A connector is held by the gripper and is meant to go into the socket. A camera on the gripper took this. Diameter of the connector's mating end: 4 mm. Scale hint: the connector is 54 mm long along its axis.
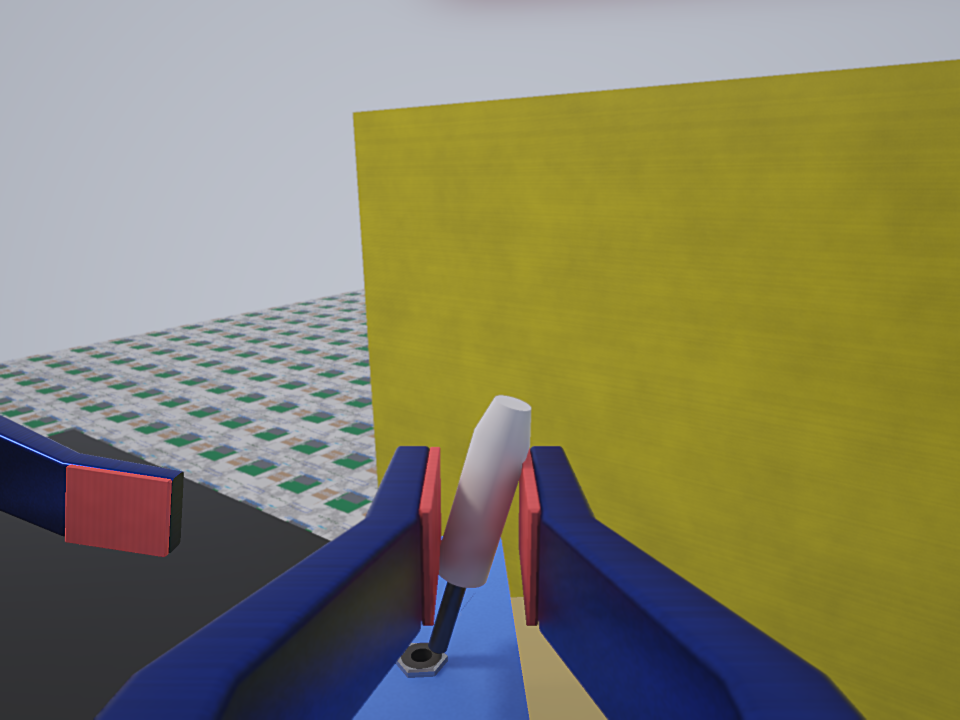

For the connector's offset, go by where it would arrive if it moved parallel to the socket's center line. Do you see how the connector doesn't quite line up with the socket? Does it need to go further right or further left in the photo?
It needs to go further left.

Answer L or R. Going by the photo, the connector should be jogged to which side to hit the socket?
L

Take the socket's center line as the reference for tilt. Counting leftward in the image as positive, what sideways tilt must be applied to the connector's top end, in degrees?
17°

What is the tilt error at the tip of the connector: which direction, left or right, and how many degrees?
Left, 17°
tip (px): (436, 649)
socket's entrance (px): (421, 655)
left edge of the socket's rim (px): (410, 656)
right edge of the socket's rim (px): (432, 654)
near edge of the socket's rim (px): (421, 662)
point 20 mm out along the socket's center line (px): (416, 566)
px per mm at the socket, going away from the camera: 3.2
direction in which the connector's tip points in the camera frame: [-0.27, 0.93, 0.24]
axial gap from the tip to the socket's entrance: 0.15 cm
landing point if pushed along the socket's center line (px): (437, 655)
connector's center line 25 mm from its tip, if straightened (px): (431, 536)
